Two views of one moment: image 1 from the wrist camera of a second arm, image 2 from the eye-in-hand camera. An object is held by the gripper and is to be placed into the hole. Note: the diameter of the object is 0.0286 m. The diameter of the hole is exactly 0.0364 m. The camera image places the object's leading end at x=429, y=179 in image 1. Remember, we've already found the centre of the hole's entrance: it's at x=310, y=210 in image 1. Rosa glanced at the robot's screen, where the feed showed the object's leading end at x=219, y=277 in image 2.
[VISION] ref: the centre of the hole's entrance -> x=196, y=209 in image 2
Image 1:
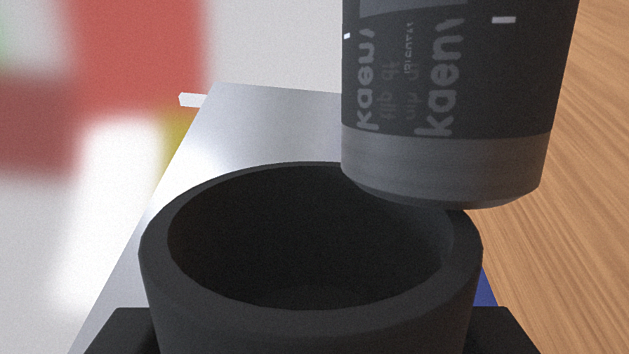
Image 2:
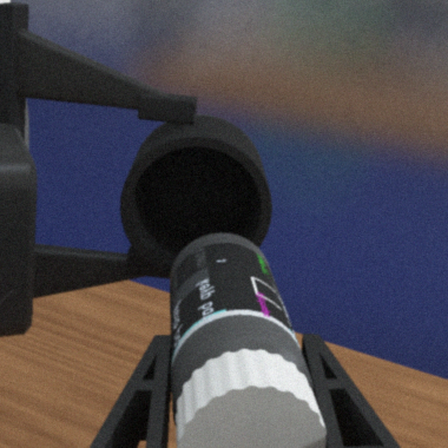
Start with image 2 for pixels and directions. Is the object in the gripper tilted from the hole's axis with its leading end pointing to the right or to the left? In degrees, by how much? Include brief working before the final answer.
Leading end at x=219, y=277
50 mm back along its center line: x=238, y=376
If it were straight, that would be at x=223, y=377
The difference has a component of 15.4 px to the right
At about 4.7 px/mm, that's 15.4 / 4.7 = 3.3 mm
Its rear end leans asin(3.3 / 50) = 4° that way, so its leading end points to the left
Answer: 4° left

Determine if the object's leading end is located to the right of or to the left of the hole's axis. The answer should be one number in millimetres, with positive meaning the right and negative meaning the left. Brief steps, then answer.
Leading end at x=219, y=277, hole at x=196, y=209
Gap along the axis ≈ 1.0 mm
Pushed straight in, it lands at x=219, y=276
Its miss has a component of 23.9 px to the right
Scale that way ≈ 3.54 px/mm
Offset = 23.9 / 3.54 = 6.8 mm
Answer: 6.8

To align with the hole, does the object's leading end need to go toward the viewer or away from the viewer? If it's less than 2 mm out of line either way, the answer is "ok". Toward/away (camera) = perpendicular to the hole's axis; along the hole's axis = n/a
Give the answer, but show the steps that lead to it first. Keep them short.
Image 2: leading end at x=219, y=277, hole at x=196, y=209
Image 1: leading end at x=429, y=179, hole at x=310, y=210
Let g be the gap along the axis, d the offset away from image 2's camera, and s the offset to the right in image 2
s ≈ 6.8 mm
In image 2 it looks 18.8 mm out along the axis: 0.33 g + 0.94 d - 0.05 s = 18.8
In image 1 it looks 4.8 mm out along the axis: 0.89 g + 0.04 d + 0.46 s = 4.8
Solving: g = 1.0 mm, d = 20.0 mm
Answer: Toward

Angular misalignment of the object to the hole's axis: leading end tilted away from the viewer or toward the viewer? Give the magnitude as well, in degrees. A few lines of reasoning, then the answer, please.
Leading end at x=219, y=277
50 mm back along its center line: x=238, y=376
If it were straight, that would be at x=223, y=377
The difference has a component of 1.2 px toward the viewer
At about 4.16 px/mm, that's 1.2 / 4.16 = 0.3 mm
Its rear end leans asin(0.3 / 50) = 0° that way
Answer: 0°
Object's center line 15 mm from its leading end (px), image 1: x=439, y=81
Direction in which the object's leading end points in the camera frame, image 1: [0.02, 0.95, 0.31]
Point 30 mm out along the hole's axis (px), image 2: x=193, y=251
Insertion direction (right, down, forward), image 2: [-0.02, -0.25, 0.97]
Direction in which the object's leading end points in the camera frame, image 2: [-0.08, -0.25, 0.97]
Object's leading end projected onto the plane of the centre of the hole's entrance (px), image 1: x=429, y=184
